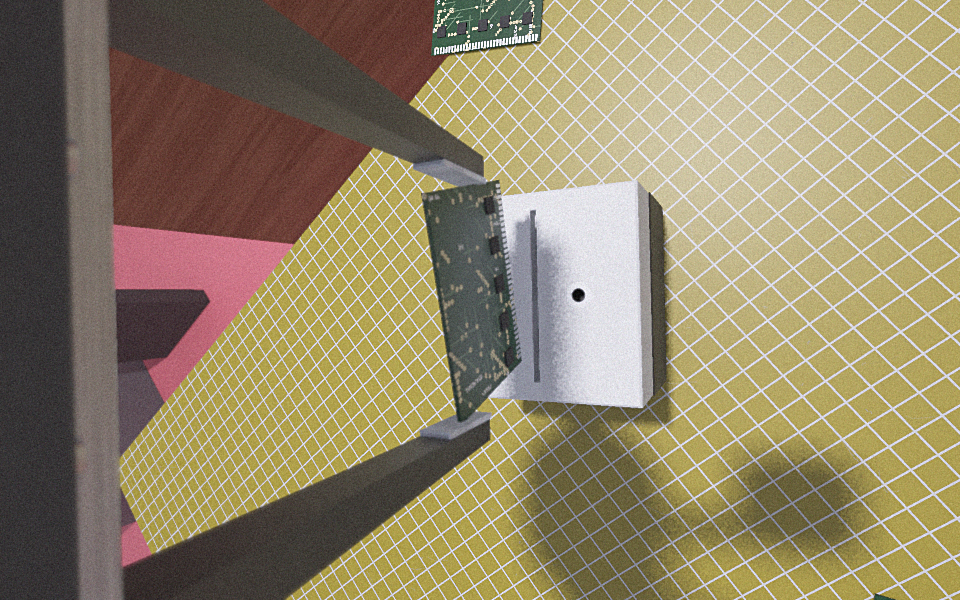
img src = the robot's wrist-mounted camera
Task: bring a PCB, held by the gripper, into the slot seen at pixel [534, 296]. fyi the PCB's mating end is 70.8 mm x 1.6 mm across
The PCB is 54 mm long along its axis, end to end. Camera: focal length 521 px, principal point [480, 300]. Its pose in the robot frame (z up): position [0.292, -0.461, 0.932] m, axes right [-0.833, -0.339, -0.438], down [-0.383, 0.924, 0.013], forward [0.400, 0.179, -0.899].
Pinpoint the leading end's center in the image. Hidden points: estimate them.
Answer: [509, 274]
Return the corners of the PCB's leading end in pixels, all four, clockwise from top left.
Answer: [496, 184], [500, 183], [521, 357], [517, 357]
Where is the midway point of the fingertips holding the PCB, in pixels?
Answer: [475, 298]
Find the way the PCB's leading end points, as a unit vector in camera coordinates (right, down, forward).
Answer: [0.41, -0.27, 0.87]
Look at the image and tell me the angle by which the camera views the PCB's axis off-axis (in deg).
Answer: 25
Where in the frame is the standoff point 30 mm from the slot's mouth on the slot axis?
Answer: [506, 296]
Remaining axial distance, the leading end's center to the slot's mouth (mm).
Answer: 20.8 mm
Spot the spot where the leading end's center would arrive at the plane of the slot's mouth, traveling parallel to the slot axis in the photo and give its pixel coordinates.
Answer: [528, 275]
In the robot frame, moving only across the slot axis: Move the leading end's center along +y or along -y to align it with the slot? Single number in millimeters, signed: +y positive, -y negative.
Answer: 7.0
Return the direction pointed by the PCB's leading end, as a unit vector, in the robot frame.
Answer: [0.11, -0.23, -0.97]
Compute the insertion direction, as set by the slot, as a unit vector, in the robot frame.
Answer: [0.00, 0.00, -1.00]
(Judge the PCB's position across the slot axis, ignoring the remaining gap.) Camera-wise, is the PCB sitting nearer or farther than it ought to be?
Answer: farther
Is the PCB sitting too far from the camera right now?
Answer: Yes
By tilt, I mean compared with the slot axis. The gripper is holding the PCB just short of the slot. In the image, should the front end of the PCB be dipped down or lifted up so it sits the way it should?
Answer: down
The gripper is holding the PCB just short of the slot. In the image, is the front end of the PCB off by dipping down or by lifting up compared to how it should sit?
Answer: up
